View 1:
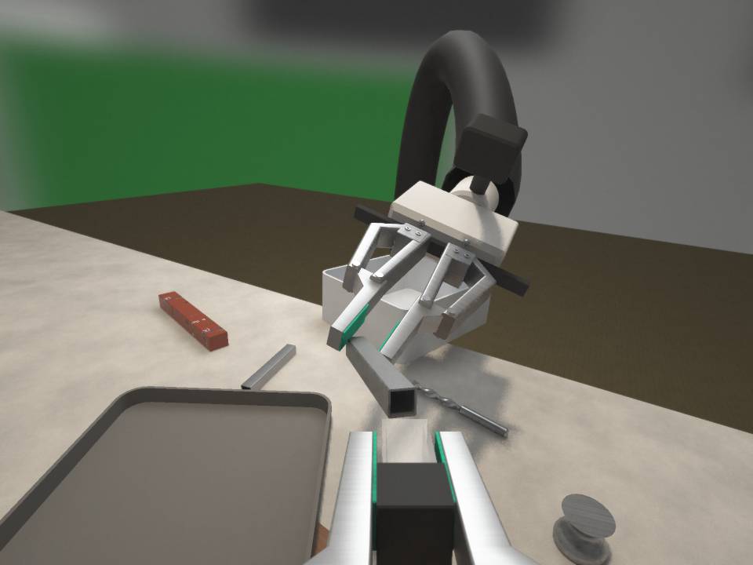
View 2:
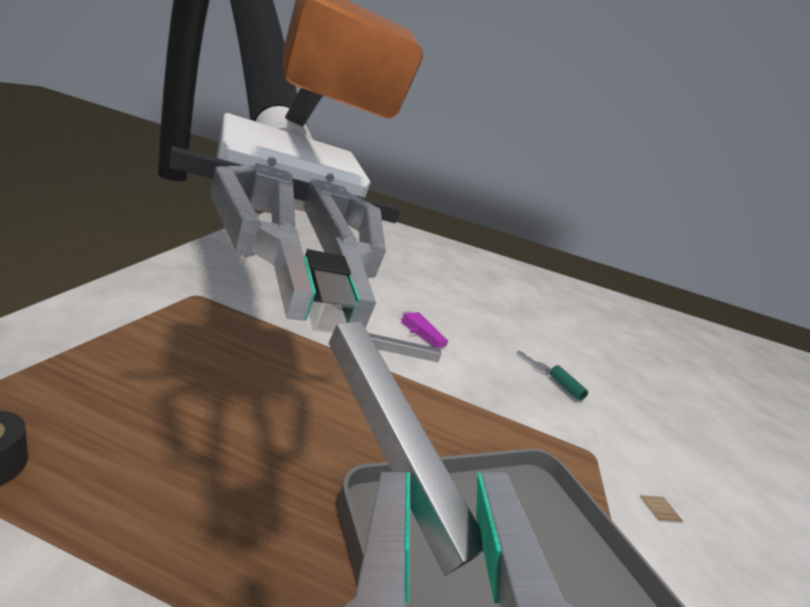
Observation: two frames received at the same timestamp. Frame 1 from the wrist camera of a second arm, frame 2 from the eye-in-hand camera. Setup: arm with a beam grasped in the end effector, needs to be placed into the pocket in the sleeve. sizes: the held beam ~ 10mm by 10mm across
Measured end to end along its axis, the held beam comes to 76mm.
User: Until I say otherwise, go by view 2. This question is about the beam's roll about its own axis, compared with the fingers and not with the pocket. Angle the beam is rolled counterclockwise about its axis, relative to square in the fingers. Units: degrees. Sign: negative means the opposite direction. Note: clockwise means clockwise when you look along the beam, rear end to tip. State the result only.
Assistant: -27
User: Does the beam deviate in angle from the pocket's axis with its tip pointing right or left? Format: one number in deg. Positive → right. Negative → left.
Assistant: -9
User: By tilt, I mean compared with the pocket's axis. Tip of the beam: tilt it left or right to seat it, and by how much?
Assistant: Right by 9°
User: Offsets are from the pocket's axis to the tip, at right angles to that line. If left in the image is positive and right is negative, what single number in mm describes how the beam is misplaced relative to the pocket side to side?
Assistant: -2 mm
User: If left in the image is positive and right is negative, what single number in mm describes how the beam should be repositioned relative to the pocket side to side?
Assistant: +2 mm
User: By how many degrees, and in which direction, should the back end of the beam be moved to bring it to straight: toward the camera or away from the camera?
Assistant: 14°, toward the camera
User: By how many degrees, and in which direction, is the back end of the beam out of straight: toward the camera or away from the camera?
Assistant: 14°, away from the camera
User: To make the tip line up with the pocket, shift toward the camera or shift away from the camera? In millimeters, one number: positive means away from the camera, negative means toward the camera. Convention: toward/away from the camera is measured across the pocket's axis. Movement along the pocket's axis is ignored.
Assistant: 4
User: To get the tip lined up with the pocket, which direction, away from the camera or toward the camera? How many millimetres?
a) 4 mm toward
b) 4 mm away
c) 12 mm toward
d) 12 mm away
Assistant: b
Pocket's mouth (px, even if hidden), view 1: (404, 439)
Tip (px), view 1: (402, 402)
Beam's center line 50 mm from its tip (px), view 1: (367, 360)
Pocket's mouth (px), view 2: (335, 318)
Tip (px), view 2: (345, 332)
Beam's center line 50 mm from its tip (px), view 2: (415, 464)
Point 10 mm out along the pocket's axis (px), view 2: (340, 335)
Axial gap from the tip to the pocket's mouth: 14 mm
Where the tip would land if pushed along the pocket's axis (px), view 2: (337, 309)
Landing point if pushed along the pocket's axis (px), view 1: (405, 426)
